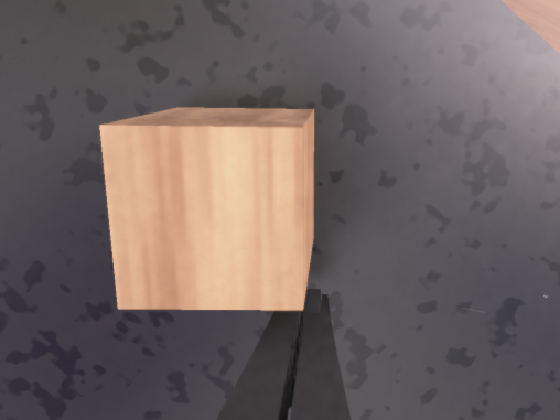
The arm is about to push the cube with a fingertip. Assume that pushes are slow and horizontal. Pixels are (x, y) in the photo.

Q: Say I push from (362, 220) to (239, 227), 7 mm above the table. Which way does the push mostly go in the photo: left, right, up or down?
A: left

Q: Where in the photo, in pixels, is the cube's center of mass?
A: (231, 193)

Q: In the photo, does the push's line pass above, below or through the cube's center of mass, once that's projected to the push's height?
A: Below it

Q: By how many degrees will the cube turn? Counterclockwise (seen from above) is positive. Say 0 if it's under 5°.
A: -41
